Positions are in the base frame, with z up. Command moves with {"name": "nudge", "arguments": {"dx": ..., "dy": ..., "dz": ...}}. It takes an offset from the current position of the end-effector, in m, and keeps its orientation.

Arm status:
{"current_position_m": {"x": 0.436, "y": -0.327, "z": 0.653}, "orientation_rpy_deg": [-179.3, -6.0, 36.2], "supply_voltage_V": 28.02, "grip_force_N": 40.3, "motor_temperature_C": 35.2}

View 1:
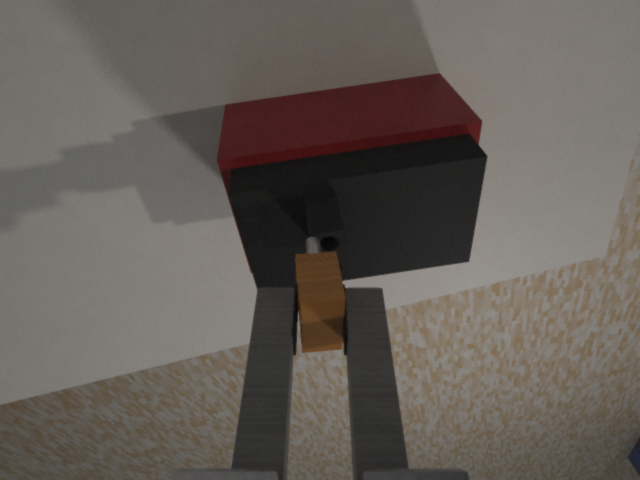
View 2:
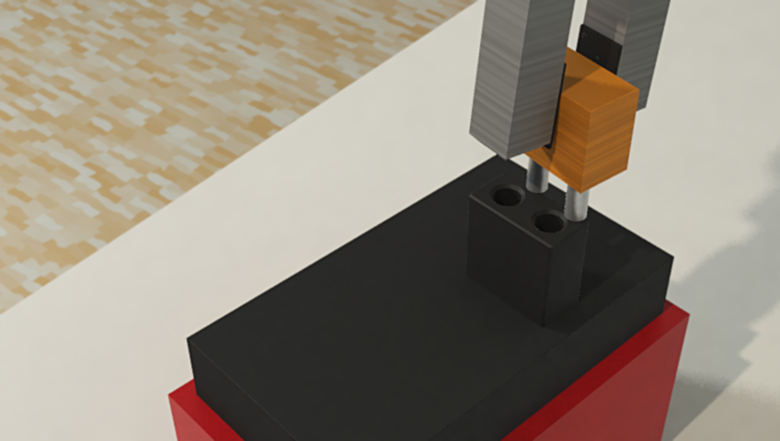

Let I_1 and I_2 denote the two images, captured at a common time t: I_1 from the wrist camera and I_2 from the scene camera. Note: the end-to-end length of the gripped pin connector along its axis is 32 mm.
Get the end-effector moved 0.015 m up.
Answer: {"name": "nudge", "arguments": {"dx": 0.000, "dy": 0.000, "dz": 0.015}}
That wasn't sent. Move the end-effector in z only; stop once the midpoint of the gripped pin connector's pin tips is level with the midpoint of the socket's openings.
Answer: {"name": "nudge", "arguments": {"dx": 0.000, "dy": 0.000, "dz": 0.000}}
